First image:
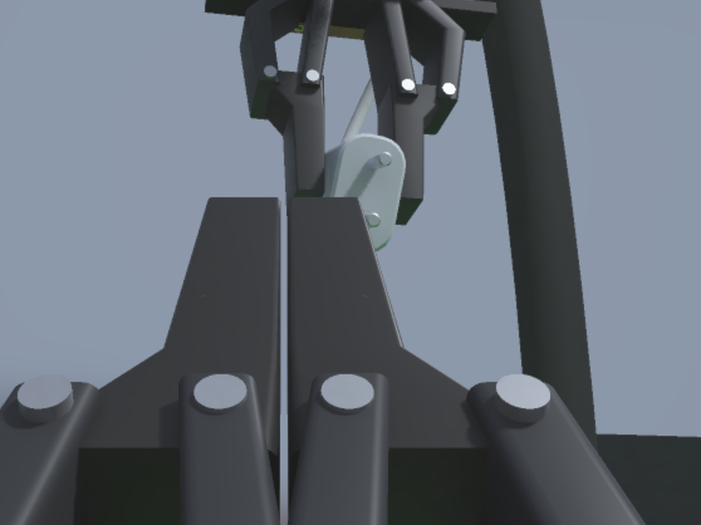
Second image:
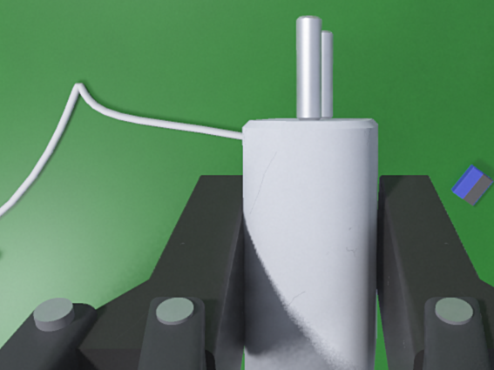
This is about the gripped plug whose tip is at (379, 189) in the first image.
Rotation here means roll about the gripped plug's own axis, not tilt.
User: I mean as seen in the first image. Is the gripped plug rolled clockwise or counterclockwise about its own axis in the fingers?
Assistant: Clockwise
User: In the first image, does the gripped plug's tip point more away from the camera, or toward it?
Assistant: Toward
